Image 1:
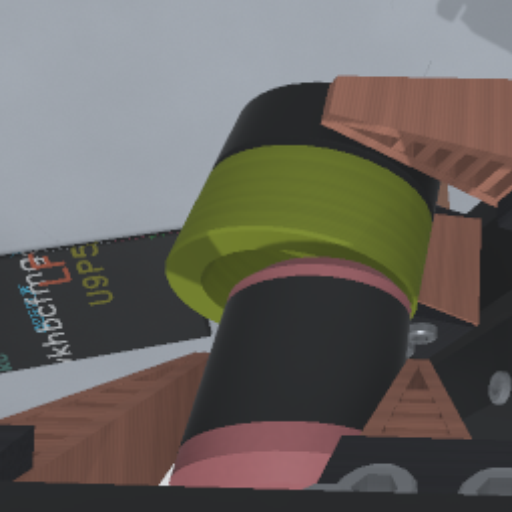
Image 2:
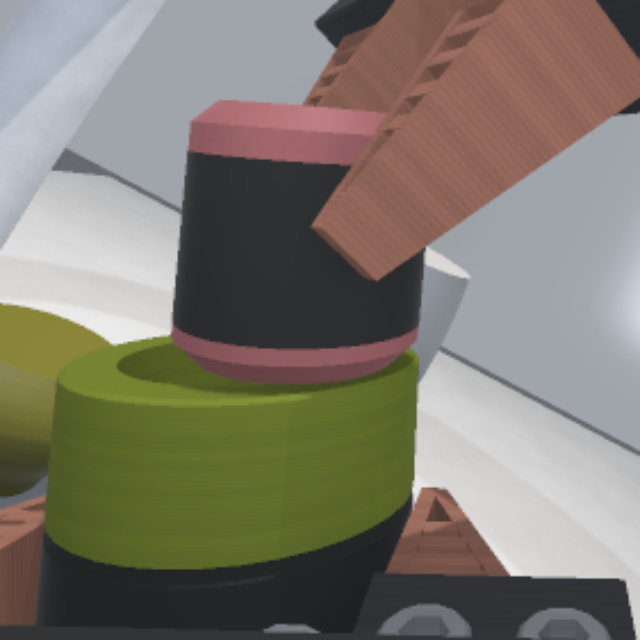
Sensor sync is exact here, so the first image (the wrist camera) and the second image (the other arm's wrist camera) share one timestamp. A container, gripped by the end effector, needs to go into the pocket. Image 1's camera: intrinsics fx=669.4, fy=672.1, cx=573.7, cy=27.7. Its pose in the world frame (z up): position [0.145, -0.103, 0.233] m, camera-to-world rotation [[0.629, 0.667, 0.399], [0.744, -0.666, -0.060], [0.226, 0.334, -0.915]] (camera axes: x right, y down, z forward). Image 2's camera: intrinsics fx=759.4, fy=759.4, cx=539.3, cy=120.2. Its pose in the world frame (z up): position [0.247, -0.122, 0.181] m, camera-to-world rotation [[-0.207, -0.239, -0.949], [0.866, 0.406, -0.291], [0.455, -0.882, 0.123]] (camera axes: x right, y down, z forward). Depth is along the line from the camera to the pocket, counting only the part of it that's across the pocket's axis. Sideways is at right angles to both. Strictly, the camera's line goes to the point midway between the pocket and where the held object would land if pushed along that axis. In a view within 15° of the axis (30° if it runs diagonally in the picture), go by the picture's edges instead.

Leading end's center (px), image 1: (325, 293)
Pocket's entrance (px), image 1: (293, 295)
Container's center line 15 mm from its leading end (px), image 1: (297, 426)
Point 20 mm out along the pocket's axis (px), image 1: (232, 477)
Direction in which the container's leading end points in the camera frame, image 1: [-0.07, -0.67, 0.74]
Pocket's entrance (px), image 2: (252, 356)
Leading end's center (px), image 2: (298, 353)
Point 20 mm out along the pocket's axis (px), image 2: (266, 145)
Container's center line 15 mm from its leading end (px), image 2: (312, 189)
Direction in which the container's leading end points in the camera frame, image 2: [-0.08, 1.00, -0.03]
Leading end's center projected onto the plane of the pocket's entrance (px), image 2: (297, 363)
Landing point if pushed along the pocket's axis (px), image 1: (327, 286)

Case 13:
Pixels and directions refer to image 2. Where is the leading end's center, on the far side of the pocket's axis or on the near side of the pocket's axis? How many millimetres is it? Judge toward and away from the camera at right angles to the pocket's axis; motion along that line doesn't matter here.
4 mm to the near side

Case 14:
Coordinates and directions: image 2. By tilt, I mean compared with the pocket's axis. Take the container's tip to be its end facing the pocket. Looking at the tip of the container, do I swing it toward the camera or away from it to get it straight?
Toward

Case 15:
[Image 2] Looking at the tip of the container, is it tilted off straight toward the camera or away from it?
Away

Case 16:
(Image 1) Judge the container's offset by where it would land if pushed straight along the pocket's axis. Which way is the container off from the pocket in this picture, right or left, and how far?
Right, 4 mm

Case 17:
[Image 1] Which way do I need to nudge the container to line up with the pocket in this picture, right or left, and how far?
Left, 4 mm
